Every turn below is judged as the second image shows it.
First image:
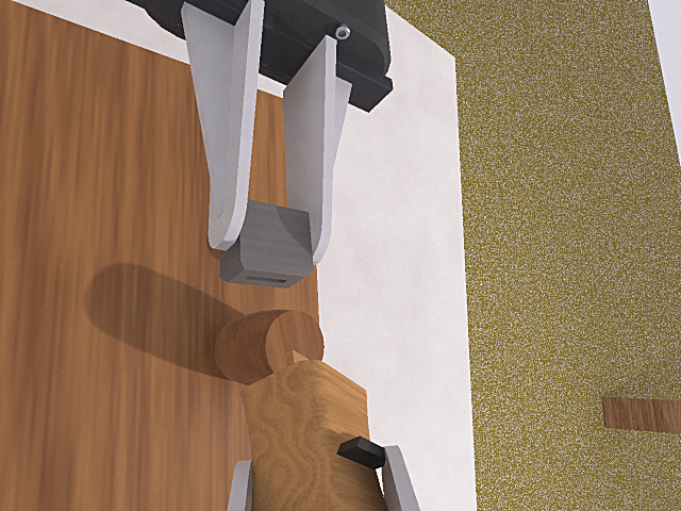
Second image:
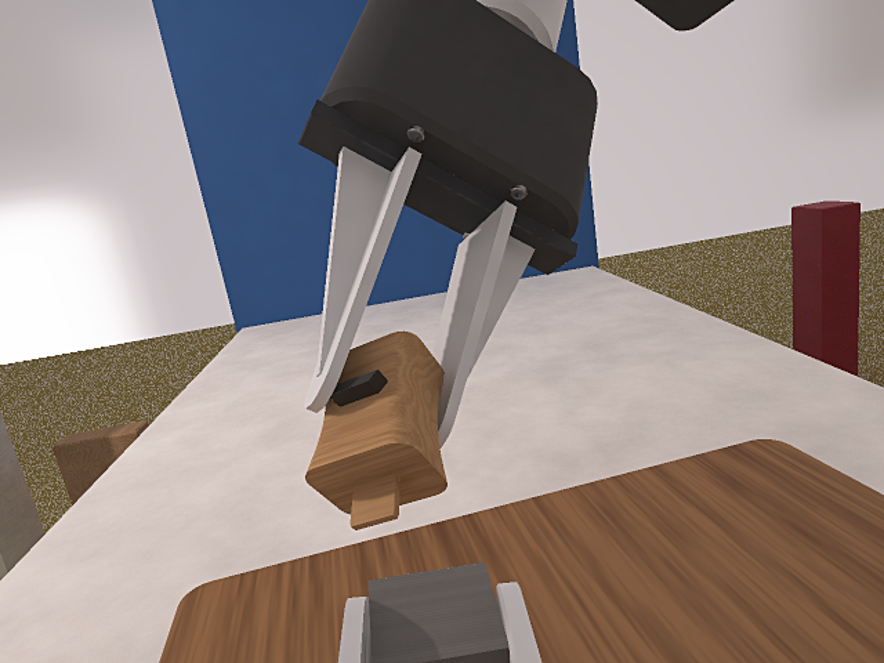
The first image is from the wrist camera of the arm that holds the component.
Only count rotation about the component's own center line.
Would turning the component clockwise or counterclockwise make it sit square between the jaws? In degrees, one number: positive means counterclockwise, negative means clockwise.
32
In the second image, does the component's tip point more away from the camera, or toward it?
Toward
